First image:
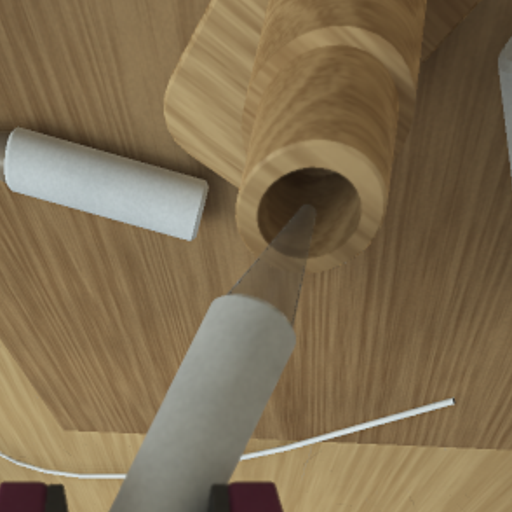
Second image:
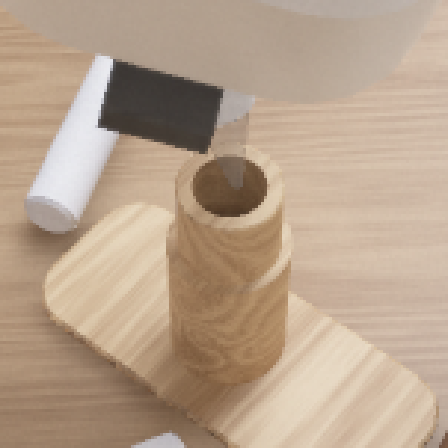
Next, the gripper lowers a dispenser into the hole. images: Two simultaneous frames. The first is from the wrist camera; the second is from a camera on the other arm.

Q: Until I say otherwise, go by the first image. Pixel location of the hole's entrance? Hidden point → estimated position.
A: (307, 216)
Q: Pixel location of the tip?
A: (309, 210)
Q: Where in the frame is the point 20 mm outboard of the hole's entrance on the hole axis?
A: (286, 337)
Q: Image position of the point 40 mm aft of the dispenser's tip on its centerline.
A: (177, 480)
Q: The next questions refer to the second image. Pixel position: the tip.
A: (236, 185)
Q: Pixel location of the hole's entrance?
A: (229, 186)
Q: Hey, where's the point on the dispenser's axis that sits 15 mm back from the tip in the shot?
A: (222, 115)
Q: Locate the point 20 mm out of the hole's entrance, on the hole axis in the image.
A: (230, 114)
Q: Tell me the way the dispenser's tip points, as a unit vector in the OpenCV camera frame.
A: [0.20, 0.71, 0.67]
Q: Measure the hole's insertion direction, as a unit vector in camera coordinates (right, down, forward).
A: [0.03, 0.49, 0.87]
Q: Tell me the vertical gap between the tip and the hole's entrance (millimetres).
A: 0.5 mm
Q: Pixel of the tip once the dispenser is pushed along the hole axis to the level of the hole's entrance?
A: (236, 186)
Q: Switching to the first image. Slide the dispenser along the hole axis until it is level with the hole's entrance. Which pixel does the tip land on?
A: (309, 207)
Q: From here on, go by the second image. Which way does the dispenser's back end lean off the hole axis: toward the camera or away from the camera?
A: Away
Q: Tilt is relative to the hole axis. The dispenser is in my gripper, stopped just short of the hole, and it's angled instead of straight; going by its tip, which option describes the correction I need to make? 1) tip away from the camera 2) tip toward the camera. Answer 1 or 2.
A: 1
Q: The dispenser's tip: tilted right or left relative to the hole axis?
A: Right
